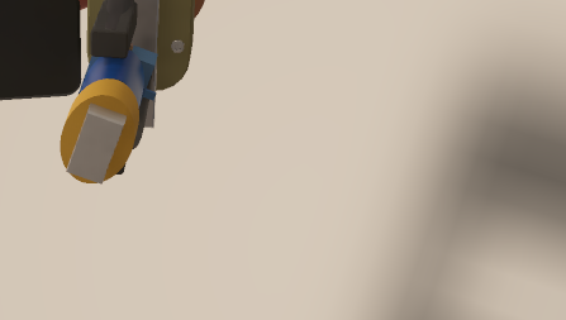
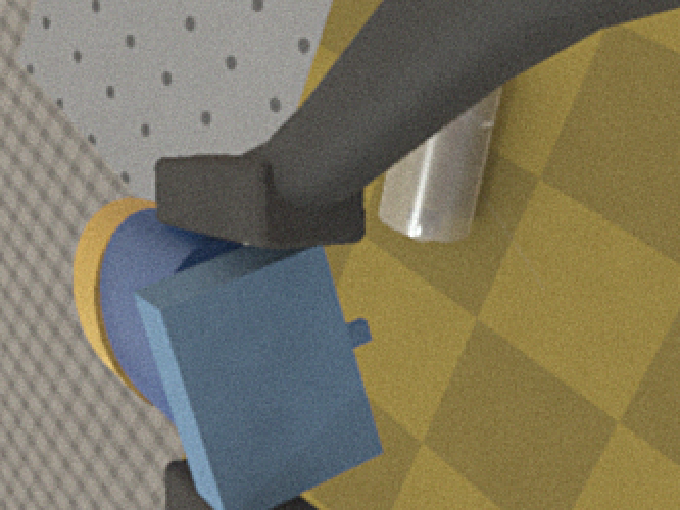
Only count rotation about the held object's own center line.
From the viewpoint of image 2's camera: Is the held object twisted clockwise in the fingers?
No
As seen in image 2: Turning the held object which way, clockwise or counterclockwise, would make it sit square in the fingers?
Clockwise
